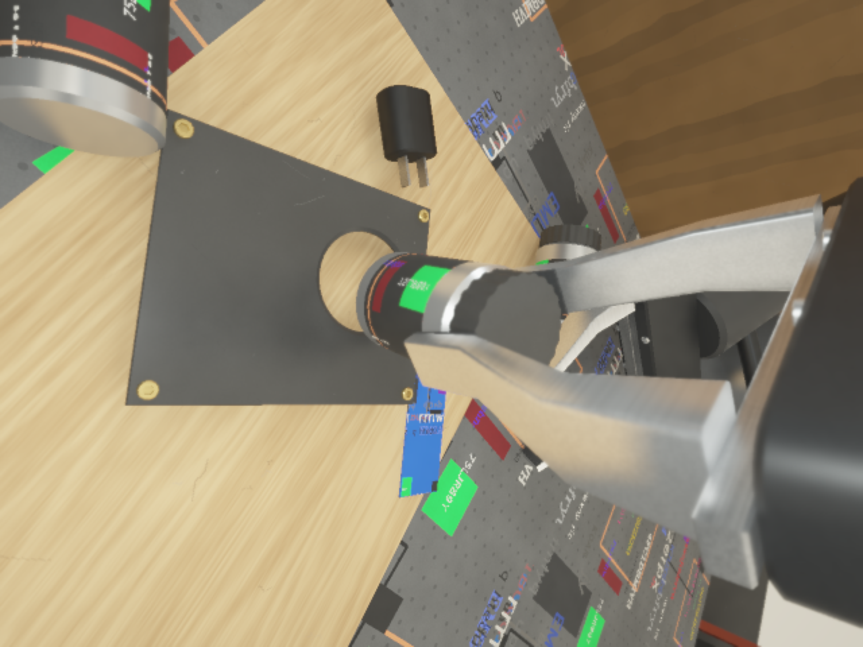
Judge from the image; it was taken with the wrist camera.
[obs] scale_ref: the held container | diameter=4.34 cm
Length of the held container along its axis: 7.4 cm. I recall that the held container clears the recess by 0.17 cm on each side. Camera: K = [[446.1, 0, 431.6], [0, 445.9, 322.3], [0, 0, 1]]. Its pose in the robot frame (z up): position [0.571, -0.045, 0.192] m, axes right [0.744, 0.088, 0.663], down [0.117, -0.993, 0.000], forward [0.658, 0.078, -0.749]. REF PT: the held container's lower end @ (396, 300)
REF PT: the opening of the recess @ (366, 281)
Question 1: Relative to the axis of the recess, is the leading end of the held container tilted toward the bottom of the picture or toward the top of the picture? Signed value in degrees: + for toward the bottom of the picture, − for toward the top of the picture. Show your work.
Leading end at (396, 300)
50 mm back along its center line: (471, 321)
If it were straight, that would be at (479, 294)
The difference has a component of 25.8 px toward the bottom of the picture
At about 2.74 px/mm, that's 25.8 / 2.74 = 9.4 mm
Its back end leans asin(9.4 / 50) = 11° that way, so its leading end points toward the top of the picture
So: -11
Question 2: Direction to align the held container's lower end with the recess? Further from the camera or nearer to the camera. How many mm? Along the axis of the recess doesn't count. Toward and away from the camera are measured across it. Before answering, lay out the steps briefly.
Leading end at (396, 300), recess at (366, 281)
Gap along the axis ≈ 15.0 mm
Pushed straight in, it lands at (377, 301)
Its miss has a component of 9.2 px further from the camera
Scale that way ≈ 1.78 px/mm
Offset = 9.2 / 1.78 = 5.2 mm
So: Nearer, 5.2 mm
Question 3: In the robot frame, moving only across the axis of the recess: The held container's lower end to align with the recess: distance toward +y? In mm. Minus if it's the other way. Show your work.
Move toward the bottom of the picture ≈ -9.6 mm, along [0.24, -0.97, 0.00]
Move further from the camera ≈ -5.2 mm, along [0.97, 0.24, 0.00]
y: -9.6 × -0.97 + -5.2 × 0.24 = 8.1 mm
So: 8.1
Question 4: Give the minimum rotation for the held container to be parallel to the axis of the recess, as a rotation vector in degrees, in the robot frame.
[-12, 2, 0]
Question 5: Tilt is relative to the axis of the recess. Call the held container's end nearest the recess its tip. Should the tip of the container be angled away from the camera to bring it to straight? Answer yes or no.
no
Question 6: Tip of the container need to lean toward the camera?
Yes
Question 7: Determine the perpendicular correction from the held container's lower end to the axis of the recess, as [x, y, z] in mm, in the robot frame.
[-7.3, 8.1, 0.0]
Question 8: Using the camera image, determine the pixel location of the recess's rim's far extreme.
(405, 278)
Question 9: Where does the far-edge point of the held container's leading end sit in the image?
(431, 296)
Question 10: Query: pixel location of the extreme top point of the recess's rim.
(361, 231)
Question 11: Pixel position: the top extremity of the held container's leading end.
(397, 256)
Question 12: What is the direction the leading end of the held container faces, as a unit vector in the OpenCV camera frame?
[-0.60, -0.20, 0.78]
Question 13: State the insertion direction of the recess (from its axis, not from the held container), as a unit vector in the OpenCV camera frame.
[-0.66, 0.00, 0.75]
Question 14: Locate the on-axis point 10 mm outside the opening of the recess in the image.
(378, 280)
